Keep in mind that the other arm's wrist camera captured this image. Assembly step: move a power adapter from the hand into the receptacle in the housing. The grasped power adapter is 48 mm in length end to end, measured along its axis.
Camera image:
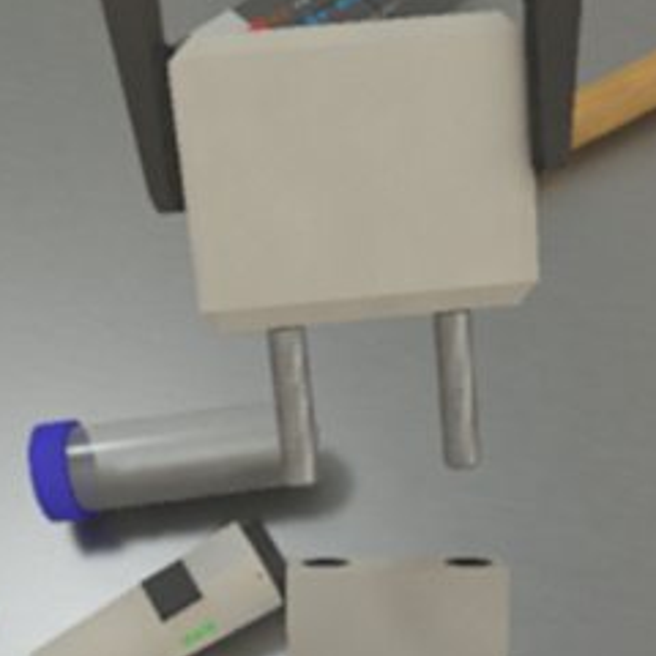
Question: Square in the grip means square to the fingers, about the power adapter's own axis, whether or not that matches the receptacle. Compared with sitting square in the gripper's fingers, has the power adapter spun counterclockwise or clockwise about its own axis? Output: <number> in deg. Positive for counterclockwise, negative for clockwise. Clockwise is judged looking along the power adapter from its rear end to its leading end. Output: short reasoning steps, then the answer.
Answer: Across its leading end, its midline runs from [284, 485] to [479, 464]
Square in the fingers, that would run from [288, 479] to [481, 470]
So it's rolled about 17° counterclockwise
Final answer: +17

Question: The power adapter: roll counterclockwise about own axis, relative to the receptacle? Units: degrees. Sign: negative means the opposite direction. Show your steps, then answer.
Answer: Across its leading end, its midline runs from [284, 485] to [479, 464]
Matched to the receptacle, that would run from [284, 484] to [480, 466]
So it's rolled about 4° counterclockwise
Final answer: +4

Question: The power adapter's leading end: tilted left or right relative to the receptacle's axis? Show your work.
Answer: Leading end at [382, 475]
30 mm back along its center line: [359, 209]
If it were straight, that would be at [383, 210]
The difference has a component of 23.6 px left
At about 8.94 px/mm, that's 23.6 / 8.94 = 2.6 mm
Its rear end leans asin(2.6 / 30) = 5° that way, so its leading end points right
Final answer: right

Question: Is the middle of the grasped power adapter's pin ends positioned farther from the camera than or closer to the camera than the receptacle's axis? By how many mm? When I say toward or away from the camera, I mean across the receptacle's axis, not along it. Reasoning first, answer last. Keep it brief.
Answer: Leading end at [382, 475], receptacle at [397, 562]
Gap along the axis ≈ 13.3 mm
Pushed straight in, it lands at [382, 585]
Its miss has a component of 23.1 px closer to the camera
Scale that way ≈ 1.65 px/mm
Offset = 23.1 / 1.65 = 14.0 mm
Final answer: closer, 14.0 mm

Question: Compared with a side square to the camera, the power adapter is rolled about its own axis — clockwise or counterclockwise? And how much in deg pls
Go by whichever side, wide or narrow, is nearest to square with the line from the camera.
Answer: counterclockwise, 5°

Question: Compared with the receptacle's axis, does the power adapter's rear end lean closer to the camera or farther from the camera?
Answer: closer

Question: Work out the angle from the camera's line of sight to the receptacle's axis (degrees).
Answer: 79°

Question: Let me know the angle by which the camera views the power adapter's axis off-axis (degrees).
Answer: 79°

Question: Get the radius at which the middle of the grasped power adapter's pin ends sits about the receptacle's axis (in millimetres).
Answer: 14.1 mm
